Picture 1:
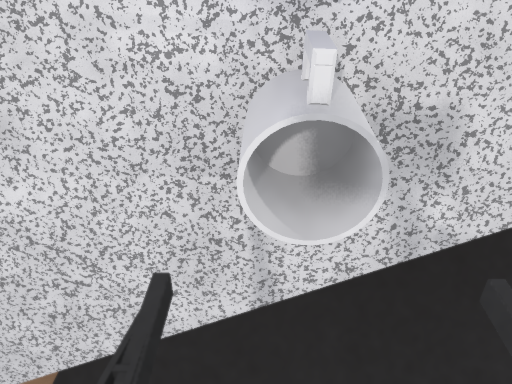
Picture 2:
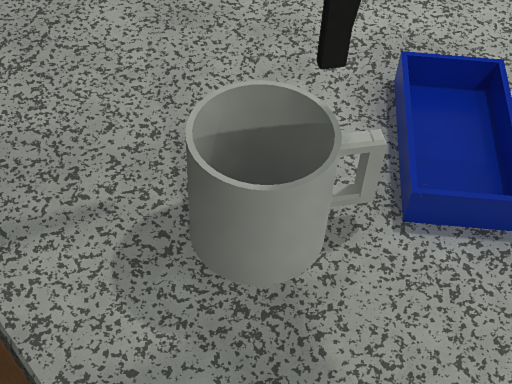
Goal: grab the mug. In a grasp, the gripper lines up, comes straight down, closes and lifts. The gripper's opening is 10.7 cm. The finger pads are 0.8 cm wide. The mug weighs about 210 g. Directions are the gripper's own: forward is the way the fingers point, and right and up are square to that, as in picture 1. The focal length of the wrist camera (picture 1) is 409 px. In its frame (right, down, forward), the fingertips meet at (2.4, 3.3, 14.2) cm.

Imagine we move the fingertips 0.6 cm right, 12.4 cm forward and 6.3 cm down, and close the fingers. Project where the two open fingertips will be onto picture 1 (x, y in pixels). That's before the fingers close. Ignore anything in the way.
(228, 223) and (385, 225)

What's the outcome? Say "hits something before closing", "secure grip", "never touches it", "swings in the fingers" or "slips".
never touches it

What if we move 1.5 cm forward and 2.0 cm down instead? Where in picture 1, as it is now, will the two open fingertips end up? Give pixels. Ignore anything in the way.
(185, 293) and (452, 299)

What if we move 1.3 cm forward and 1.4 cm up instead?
(175, 228) and (478, 233)
